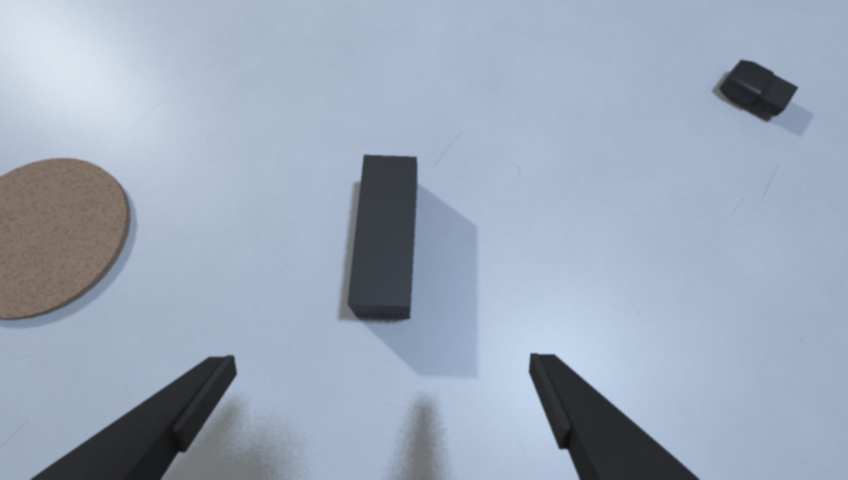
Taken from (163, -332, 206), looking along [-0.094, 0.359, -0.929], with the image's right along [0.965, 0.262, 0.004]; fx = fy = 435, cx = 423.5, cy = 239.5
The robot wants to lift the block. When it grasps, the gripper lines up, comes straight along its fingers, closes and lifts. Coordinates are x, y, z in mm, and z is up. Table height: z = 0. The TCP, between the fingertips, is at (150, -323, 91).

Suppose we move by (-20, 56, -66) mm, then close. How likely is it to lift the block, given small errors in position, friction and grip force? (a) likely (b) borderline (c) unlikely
b

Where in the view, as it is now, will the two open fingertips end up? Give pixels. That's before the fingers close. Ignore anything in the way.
(305, 242) and (473, 241)

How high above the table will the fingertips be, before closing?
25 mm
